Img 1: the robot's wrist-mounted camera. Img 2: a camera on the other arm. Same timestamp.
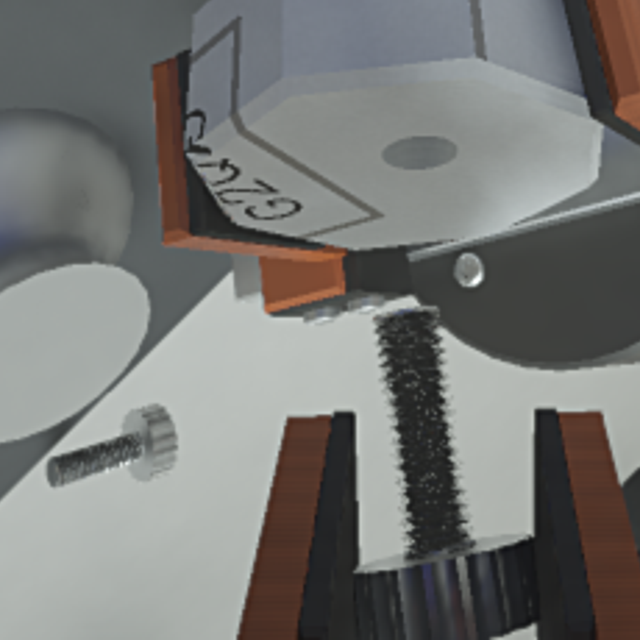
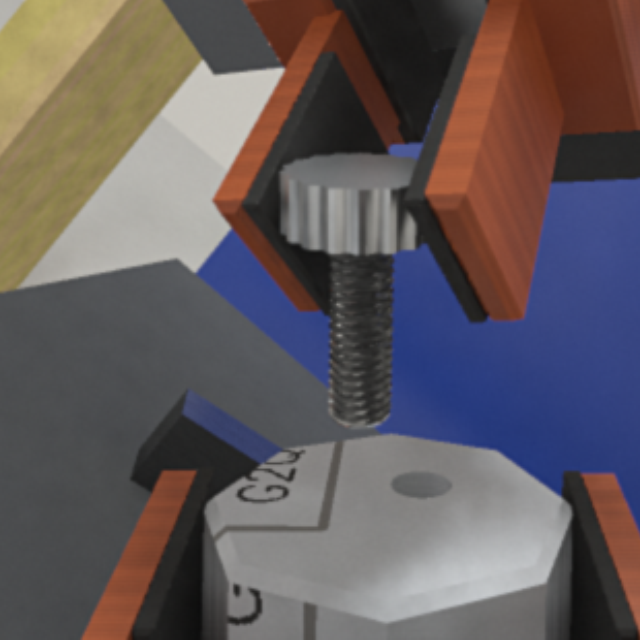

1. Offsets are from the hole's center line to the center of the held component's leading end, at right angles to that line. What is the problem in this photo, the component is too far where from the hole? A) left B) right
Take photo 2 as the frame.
A
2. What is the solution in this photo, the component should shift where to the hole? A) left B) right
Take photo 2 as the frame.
B
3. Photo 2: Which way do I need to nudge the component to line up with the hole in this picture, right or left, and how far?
Right, 8.2 mm
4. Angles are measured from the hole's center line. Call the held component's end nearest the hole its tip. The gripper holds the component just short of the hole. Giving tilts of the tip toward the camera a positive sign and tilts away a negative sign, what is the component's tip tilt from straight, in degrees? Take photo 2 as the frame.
-11°
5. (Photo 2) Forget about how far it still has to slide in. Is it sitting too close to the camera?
Yes
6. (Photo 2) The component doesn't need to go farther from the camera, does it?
Yes, it does.
